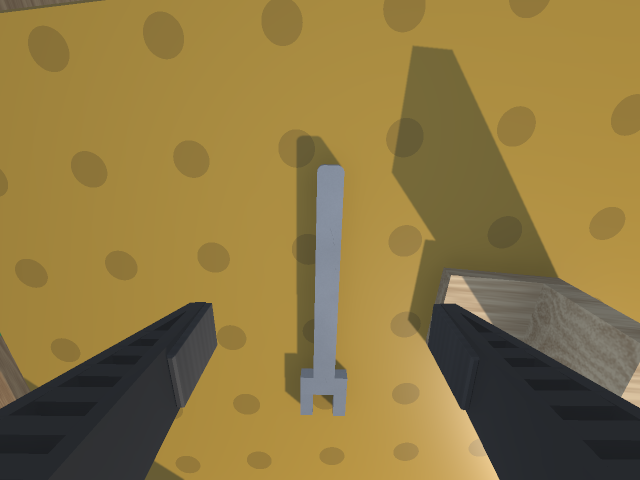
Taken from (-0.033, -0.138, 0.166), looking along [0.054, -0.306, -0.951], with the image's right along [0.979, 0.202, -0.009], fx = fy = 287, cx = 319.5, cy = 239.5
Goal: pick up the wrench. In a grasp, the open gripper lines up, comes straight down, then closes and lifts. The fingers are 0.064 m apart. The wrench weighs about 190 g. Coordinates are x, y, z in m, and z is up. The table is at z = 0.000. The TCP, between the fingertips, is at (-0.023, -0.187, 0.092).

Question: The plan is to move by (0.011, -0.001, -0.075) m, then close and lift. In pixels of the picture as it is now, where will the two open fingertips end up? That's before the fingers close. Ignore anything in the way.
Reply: (283, 248) and (399, 248)

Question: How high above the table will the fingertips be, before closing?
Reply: 0.017 m

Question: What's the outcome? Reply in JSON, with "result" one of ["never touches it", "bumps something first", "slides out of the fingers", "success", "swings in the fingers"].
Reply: {"result": "never touches it"}
